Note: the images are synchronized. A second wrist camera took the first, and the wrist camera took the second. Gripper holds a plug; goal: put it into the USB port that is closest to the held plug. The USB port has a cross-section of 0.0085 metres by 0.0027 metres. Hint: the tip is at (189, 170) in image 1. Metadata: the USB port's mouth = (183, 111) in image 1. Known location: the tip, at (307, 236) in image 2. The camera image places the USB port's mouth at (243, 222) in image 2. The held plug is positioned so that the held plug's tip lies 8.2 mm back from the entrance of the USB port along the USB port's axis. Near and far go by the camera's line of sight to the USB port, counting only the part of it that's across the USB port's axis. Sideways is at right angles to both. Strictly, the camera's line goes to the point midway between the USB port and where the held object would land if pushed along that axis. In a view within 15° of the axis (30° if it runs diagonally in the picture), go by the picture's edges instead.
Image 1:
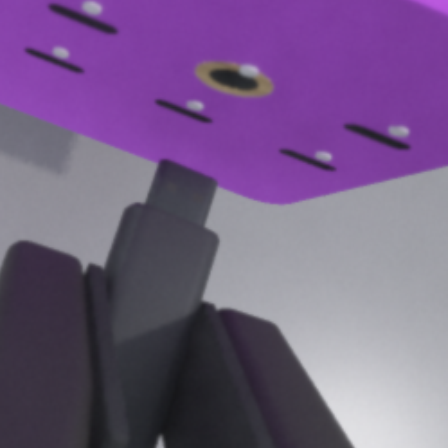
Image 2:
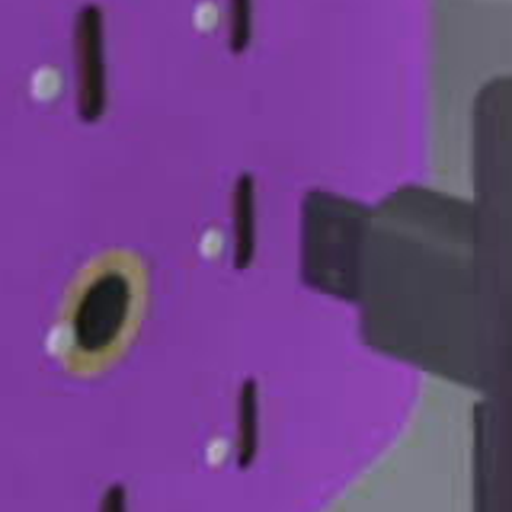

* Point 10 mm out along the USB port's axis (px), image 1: (163, 180)
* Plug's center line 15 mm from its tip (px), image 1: (153, 280)
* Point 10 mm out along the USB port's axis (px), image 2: (346, 255)
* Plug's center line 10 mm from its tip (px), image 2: (419, 276)
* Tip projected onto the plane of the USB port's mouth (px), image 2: (223, 209)
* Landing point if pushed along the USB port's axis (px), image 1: (205, 113)
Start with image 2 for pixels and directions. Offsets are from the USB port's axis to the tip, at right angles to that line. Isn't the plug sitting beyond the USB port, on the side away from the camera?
No
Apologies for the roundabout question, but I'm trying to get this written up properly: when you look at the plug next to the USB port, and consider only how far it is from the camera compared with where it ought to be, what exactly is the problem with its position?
It's too close to the camera
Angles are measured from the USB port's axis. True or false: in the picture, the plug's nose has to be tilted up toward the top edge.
False
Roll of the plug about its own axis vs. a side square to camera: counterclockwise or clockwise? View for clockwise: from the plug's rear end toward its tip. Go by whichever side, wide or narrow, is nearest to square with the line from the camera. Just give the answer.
Counterclockwise
